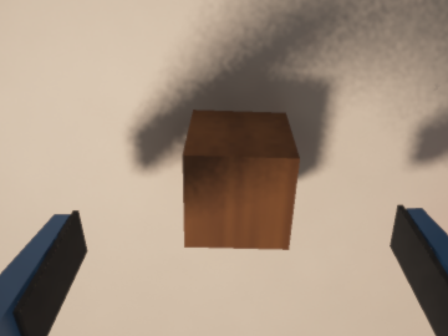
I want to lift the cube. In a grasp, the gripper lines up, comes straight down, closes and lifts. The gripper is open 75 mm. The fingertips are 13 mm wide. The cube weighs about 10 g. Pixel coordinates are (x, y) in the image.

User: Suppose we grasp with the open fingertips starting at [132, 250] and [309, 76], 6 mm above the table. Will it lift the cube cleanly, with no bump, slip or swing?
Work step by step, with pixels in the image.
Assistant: Way in: clear.
The fingers overlap it by 19 mm from their tips.
Width at the pads: 35 mm
Once gripped, the pads press on it head-on.
Weight: about 10 g
Center of mass: [238, 175], 3 mm horizontally from the middle of where it's gripped
The pads can hold that.
Answer: Yes.
